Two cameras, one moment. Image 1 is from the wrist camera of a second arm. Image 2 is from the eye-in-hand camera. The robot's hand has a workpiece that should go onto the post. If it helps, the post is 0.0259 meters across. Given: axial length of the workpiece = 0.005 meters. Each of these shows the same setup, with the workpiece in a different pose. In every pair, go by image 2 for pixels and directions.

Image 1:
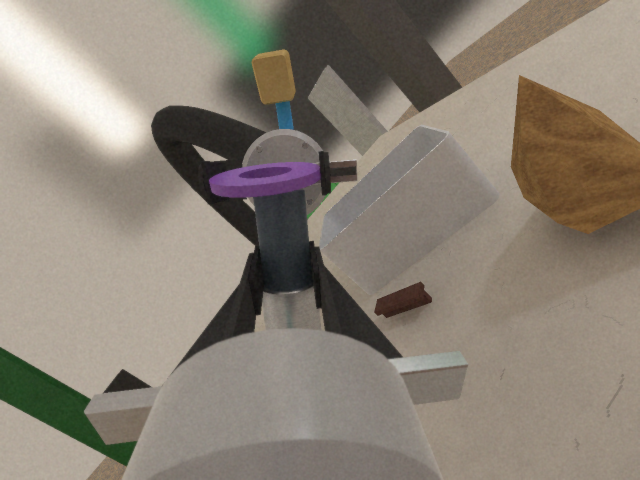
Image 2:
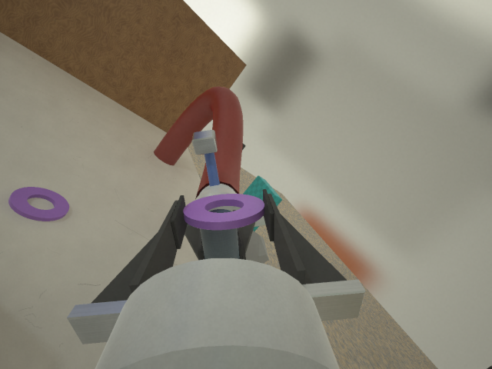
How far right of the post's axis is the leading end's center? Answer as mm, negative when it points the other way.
5.3

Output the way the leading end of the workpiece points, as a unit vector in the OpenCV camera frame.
[0.05, 0.96, 0.26]

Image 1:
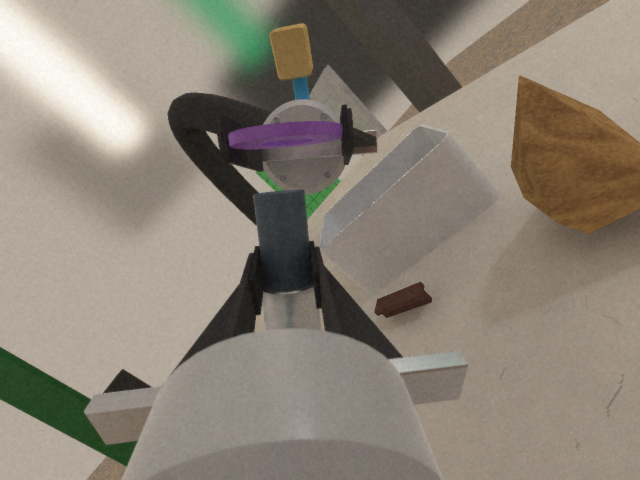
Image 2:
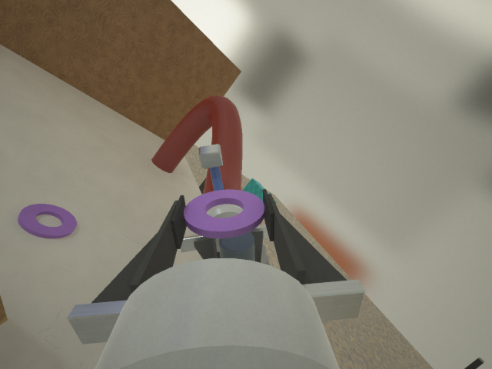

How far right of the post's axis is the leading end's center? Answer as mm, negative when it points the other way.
-6.6

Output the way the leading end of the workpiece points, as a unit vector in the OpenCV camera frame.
[0.03, 0.90, 0.43]

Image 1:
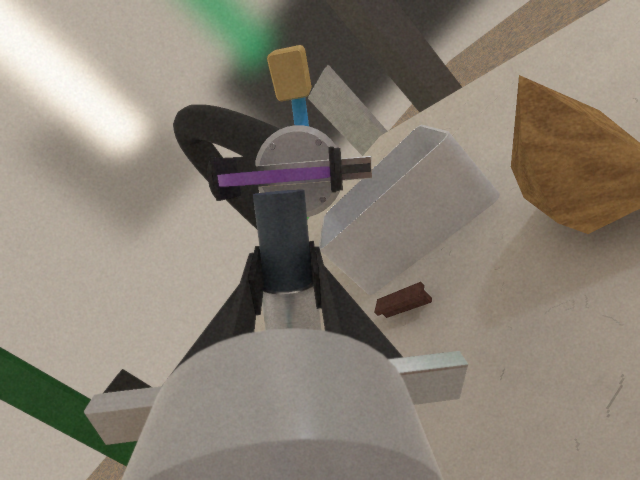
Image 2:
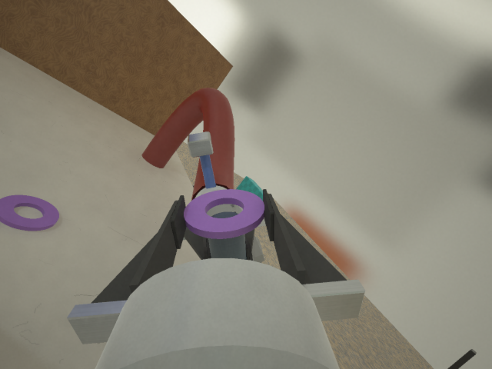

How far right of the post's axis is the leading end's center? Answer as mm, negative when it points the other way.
0.5

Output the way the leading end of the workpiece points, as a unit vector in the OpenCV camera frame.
[0.05, 0.90, 0.44]

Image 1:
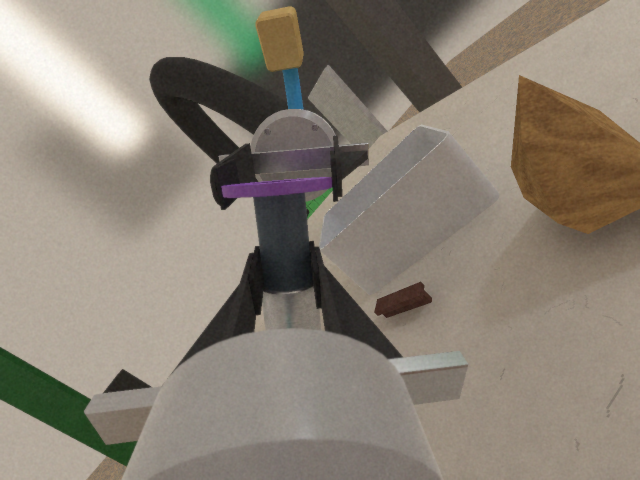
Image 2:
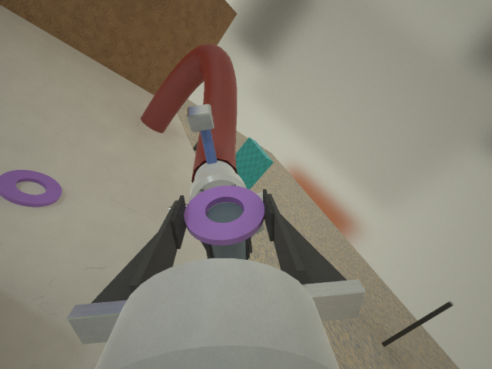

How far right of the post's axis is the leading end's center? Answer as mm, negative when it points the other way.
0.0

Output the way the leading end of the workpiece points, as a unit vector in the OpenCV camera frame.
[0.03, 0.81, 0.59]

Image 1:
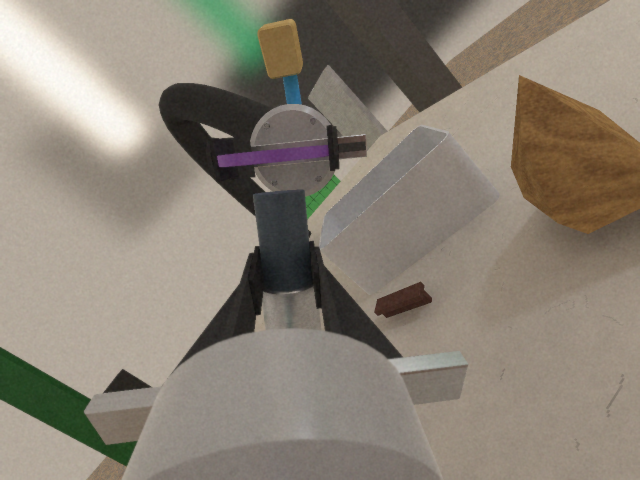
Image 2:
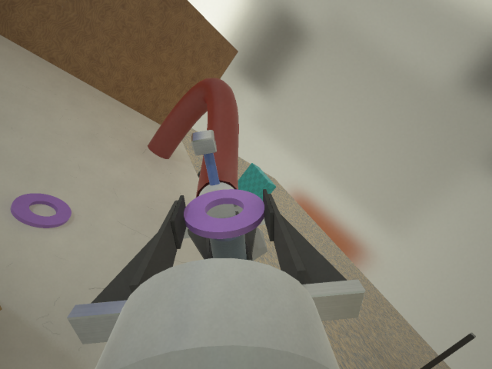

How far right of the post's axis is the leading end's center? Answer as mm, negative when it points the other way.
0.4

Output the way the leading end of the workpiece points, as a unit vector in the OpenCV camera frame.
[0.05, 0.90, 0.44]

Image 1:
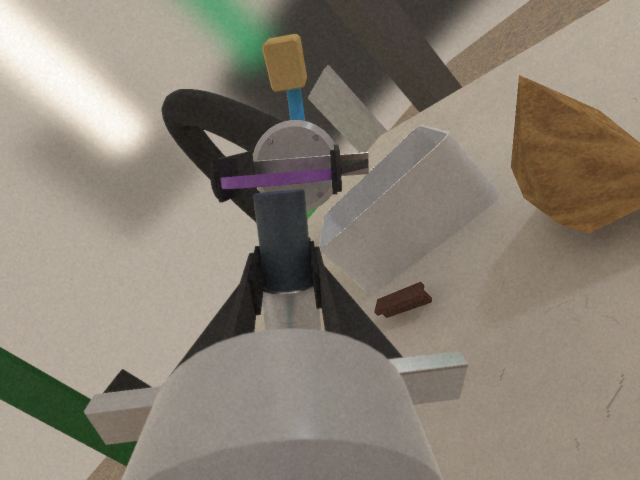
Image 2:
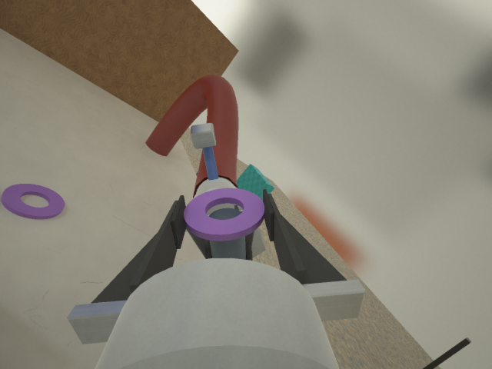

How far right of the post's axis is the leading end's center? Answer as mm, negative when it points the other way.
0.0

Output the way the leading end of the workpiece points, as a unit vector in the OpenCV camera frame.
[0.03, 0.87, 0.48]
